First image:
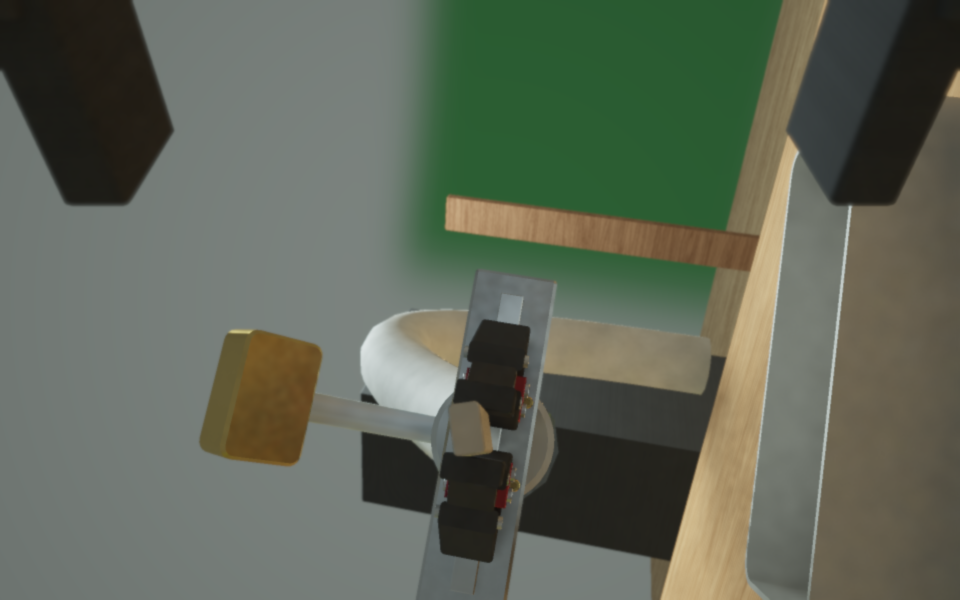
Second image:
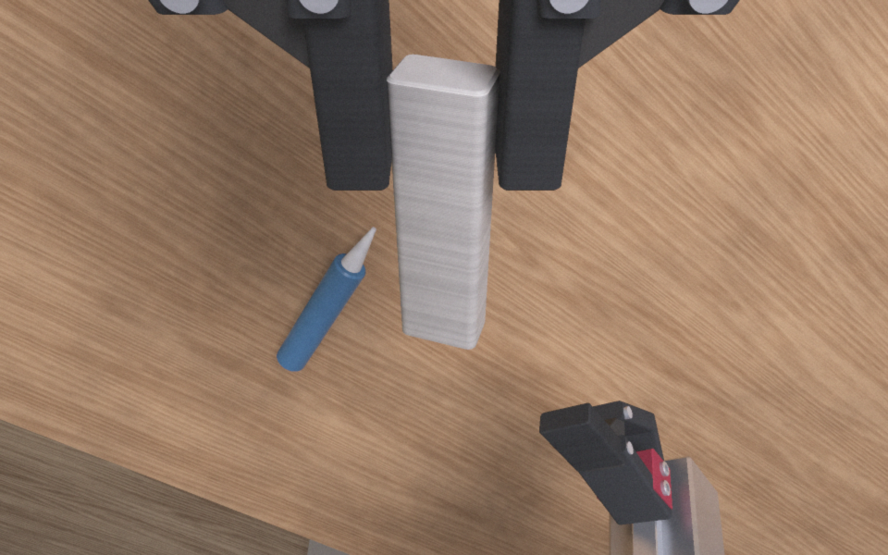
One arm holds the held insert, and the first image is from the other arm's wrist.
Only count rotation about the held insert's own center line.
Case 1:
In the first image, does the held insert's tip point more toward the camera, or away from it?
Toward
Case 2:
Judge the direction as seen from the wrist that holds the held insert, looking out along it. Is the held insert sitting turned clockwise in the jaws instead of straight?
Yes
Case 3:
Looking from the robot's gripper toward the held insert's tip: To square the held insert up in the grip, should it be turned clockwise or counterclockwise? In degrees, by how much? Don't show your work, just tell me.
Counterclockwise, 18°
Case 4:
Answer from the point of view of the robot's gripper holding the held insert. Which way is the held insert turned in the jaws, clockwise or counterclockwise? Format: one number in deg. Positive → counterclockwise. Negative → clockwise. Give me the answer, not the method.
-18
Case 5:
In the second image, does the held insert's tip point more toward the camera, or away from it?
Away
